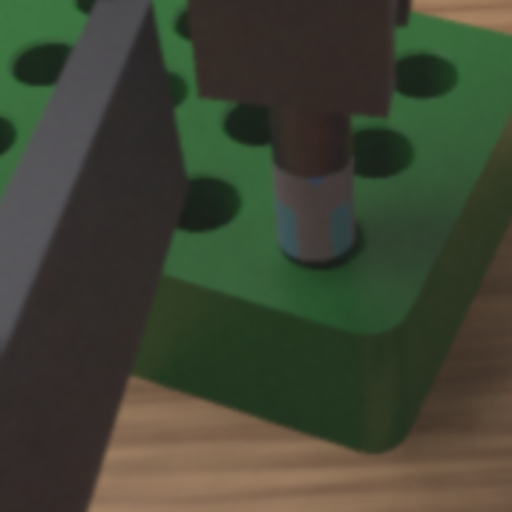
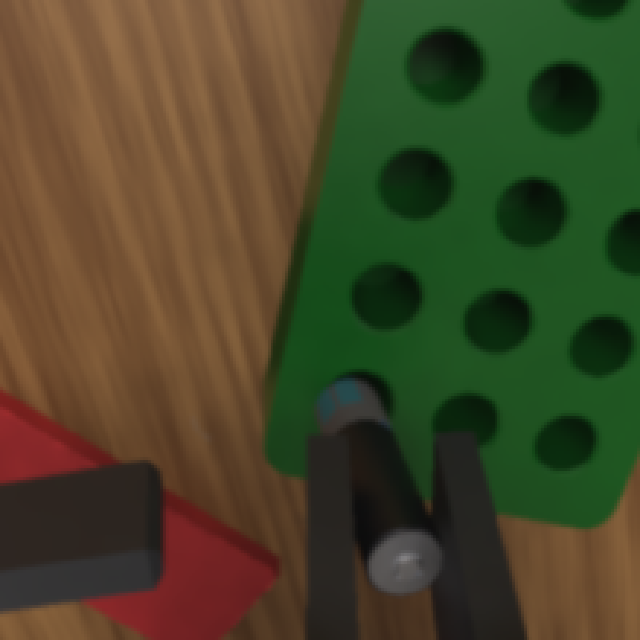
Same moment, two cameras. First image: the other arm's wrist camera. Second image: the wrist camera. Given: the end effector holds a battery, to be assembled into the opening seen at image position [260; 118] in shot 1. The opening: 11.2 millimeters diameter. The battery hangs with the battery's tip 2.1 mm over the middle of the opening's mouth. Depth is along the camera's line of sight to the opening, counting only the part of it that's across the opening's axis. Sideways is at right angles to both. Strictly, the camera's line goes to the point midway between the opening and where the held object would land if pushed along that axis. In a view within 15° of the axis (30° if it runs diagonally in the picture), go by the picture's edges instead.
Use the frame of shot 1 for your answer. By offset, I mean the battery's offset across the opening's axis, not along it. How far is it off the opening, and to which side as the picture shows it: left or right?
6.3 mm to the right
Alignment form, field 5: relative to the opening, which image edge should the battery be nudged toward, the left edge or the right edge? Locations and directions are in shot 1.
Left edge
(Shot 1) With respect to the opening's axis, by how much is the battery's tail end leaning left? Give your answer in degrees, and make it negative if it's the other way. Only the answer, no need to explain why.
-1
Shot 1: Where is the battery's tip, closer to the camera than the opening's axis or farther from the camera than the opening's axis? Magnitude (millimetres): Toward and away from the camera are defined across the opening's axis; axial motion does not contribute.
27.6 mm closer
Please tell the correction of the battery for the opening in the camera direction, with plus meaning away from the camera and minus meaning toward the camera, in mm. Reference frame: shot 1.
+27.6 mm
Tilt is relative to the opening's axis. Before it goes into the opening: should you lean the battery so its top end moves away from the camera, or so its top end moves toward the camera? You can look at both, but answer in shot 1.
toward
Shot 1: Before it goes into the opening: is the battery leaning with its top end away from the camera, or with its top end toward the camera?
away
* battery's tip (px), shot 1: (316, 236)
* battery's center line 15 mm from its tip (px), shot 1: (312, 148)
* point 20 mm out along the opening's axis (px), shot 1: (249, 12)
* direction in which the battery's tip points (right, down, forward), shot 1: [0.00, 0.81, 0.59]
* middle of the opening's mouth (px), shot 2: (499, 324)
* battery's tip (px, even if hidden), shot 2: (347, 407)
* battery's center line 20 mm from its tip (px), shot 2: (370, 468)
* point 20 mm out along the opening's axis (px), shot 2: (528, 376)
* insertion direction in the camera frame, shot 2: [0.03, -0.55, 0.83]
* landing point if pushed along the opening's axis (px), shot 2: (346, 402)
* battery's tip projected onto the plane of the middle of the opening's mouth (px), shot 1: (317, 247)
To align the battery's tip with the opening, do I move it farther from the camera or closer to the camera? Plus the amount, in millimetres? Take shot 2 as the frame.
4.4 mm closer
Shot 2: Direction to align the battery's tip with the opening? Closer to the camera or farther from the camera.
closer
